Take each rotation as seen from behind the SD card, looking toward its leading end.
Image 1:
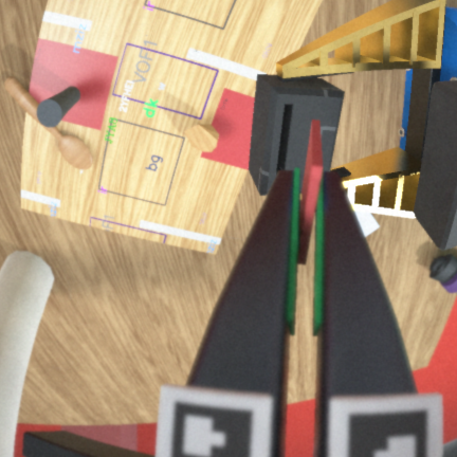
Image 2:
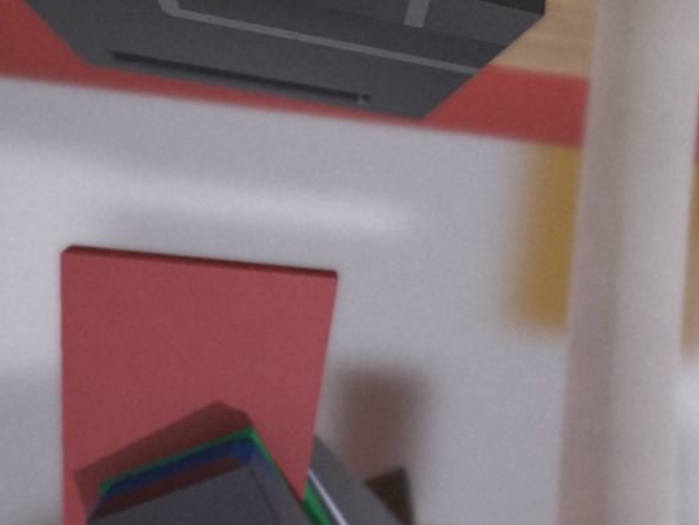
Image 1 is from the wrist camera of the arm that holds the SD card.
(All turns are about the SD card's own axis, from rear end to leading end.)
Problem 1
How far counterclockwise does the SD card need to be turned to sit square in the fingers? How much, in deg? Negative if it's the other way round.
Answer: 6
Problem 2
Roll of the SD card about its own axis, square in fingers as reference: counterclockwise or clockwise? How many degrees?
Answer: clockwise, 6 degrees
